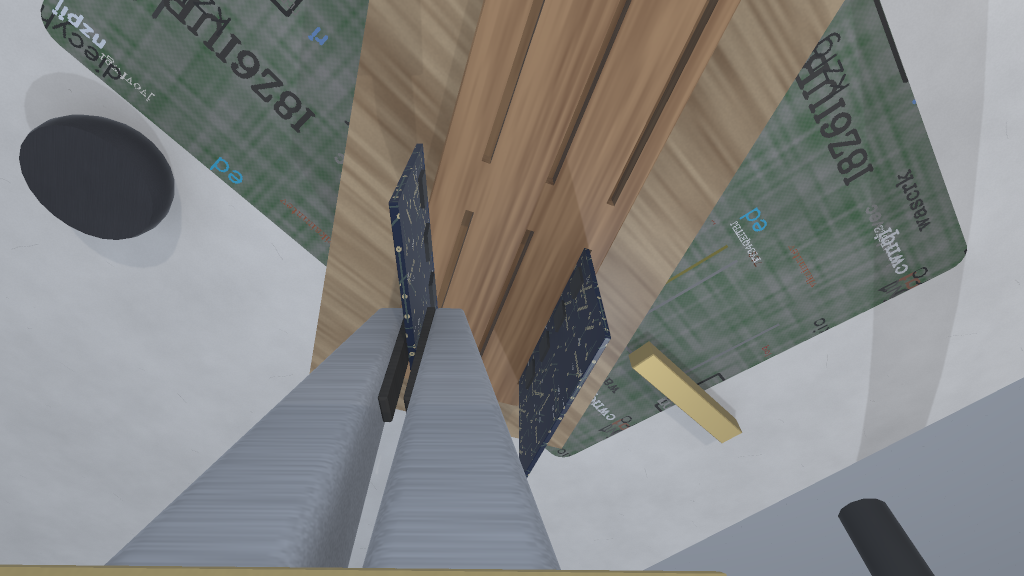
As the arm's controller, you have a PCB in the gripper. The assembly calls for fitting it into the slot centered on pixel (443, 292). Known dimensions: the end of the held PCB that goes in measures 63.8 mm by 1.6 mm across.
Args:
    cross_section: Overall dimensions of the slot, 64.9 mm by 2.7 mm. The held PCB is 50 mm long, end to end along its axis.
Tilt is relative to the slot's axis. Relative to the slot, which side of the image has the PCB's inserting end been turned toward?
Left
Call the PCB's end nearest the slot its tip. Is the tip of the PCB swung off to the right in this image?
No.
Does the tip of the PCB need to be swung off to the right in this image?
Yes.
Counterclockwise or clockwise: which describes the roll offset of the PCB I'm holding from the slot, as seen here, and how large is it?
Counterclockwise, 19.5°.
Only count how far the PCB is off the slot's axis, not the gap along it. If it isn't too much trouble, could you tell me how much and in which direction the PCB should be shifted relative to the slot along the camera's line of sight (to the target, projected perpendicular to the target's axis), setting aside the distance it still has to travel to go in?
22 mm away from the camera
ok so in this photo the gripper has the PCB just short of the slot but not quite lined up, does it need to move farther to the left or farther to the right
farther to the right
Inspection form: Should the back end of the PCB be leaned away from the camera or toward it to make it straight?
The back end should be leaned 7.1° away from the camera.
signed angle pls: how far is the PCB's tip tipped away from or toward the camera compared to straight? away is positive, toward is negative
+7.1°
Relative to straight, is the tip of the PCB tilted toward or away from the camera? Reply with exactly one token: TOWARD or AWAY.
AWAY
